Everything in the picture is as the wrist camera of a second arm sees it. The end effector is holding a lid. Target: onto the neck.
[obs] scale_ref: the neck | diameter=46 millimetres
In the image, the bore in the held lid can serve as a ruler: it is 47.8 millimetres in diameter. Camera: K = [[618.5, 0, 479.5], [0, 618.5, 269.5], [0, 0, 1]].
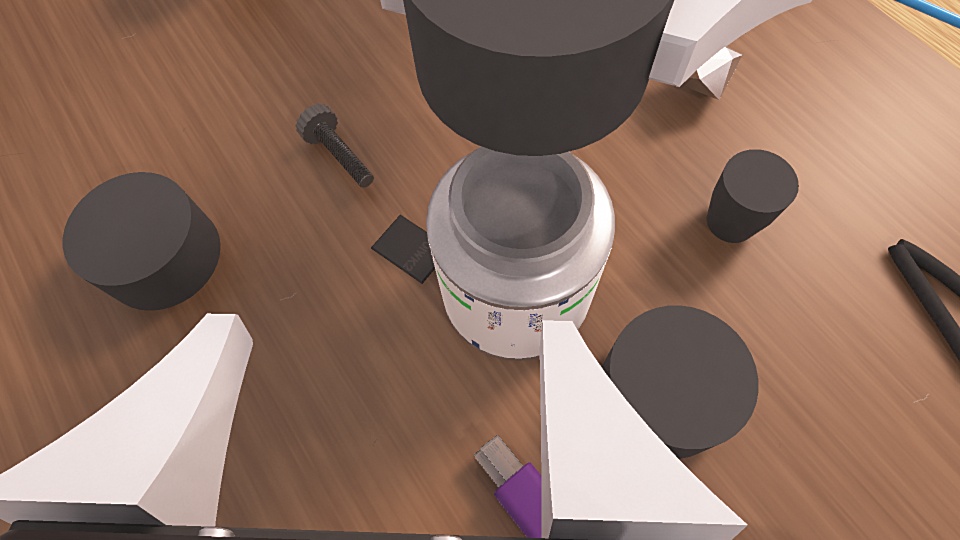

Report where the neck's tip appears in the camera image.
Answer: (521, 194)
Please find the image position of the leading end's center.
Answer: (531, 59)
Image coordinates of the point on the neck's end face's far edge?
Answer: (524, 136)
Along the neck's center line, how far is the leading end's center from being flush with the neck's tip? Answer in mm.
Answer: 59.7 mm
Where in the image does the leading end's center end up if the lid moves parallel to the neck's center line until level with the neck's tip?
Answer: (523, 194)
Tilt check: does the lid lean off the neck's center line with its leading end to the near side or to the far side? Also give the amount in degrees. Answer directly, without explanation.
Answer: 0°
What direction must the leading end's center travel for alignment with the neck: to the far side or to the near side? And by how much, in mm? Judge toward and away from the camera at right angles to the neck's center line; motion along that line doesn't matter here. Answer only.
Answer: 0.0 mm
